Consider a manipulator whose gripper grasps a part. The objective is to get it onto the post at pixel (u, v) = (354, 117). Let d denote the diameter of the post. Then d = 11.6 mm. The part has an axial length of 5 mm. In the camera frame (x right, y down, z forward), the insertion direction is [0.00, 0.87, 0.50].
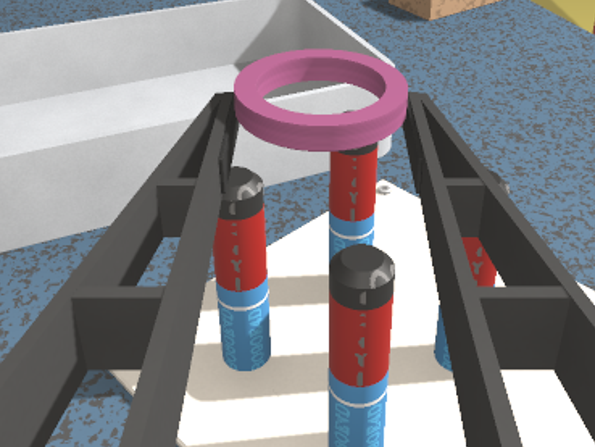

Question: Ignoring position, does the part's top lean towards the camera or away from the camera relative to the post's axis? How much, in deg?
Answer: 0°
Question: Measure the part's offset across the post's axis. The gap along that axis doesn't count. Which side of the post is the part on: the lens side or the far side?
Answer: the lens side
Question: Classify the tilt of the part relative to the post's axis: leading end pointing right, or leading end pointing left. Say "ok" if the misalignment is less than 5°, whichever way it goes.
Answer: ok
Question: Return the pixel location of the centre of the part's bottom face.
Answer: [320, 108]
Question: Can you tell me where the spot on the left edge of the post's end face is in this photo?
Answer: [338, 117]
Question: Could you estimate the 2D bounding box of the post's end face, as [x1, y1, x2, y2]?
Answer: [338, 110, 370, 125]
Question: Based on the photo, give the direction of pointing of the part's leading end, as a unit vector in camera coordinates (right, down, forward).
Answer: [-0.01, 0.87, 0.50]
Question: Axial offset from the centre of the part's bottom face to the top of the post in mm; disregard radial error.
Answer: 23 mm
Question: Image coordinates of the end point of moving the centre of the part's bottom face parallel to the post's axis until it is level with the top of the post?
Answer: [320, 214]
